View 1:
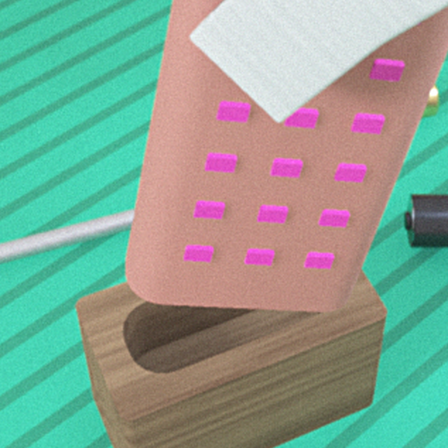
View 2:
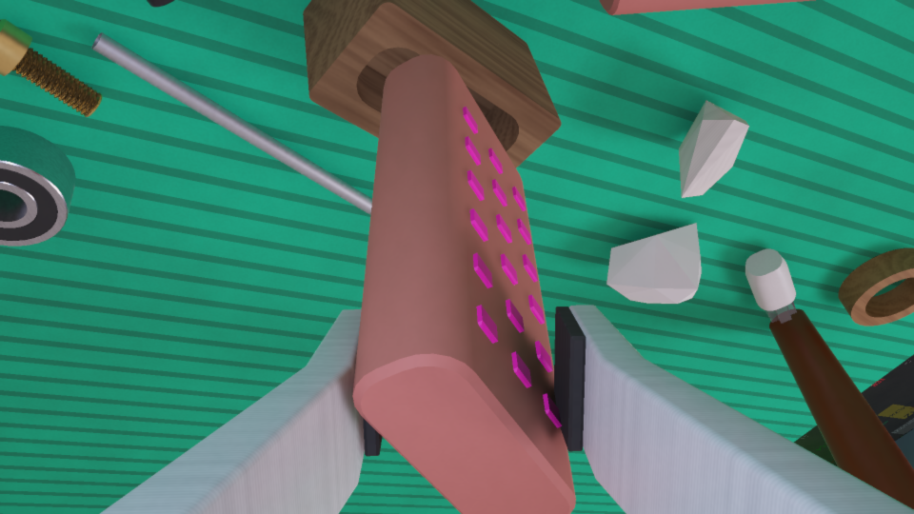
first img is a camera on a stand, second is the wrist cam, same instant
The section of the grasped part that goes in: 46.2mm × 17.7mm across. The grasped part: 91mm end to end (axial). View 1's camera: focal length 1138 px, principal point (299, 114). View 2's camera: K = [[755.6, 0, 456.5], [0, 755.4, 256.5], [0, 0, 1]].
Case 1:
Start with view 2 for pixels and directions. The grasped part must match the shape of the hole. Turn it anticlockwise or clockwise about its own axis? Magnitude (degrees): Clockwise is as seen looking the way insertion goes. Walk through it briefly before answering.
Across its tip, its midline runs from (428, 152) to (485, 124)
Matched to the hole, that would run from (435, 160) to (478, 116)
So it's rolled about 20° clockwise
=> 20° anticlockwise

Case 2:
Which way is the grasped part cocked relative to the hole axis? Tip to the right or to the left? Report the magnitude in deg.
6° right

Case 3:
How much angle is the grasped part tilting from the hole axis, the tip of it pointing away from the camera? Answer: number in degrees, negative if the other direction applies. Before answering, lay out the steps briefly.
If it were straight, the grasped part would be seen about 40° from end-on
It's seen about 31° from end-on
Its rear end leans 40 - 31 = 9° nearer to the camera, so its tip points further from the camera
=> 9

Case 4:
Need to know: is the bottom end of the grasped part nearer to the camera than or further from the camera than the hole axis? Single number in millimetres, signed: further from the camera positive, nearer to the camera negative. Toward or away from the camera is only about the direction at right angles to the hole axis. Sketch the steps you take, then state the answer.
View 2: tip at (456, 138), hole at (441, 110)
View 1: tip at (239, 276), hole at (231, 308)
Let g be the gap along the axis, d the offset away from view 2's camera, and s the offset to the right in view 2
s ≈ 1.6 mm
In view 2 it looks 7.2 mm out along the axis: 0.61 g + 0.79 d - 0.01 s = 7.2
In view 1 it looks 1.7 mm across the axis (right is positive): -0.97 d - 0.24 s = 1.7
Solving: g = 14.6 mm, d = -2.1 mm
=> -2.1

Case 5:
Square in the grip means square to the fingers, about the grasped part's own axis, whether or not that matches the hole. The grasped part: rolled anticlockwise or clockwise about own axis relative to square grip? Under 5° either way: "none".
anticlockwise

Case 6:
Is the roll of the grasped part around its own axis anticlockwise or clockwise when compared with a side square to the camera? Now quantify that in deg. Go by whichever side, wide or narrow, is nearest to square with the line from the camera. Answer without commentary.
26° anticlockwise
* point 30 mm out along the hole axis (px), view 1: (230, 221)
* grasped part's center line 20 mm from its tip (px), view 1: (258, 210)
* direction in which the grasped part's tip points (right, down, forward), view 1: [-0.22, 0.73, 0.65]
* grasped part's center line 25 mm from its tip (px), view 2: (459, 199)
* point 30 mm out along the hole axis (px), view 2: (463, 190)
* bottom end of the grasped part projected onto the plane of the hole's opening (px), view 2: (446, 102)
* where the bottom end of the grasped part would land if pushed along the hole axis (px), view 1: (239, 316)
